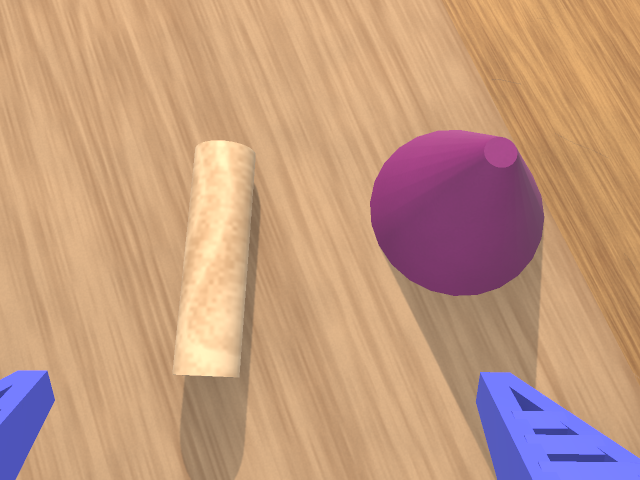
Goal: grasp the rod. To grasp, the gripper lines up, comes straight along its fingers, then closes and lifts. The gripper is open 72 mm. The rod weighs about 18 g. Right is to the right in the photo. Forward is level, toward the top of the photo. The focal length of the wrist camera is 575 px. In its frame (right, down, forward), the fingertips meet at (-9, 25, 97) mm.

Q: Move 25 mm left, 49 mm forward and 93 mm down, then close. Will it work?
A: Yes

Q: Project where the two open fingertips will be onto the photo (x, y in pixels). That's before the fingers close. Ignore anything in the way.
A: (117, 239) and (324, 240)
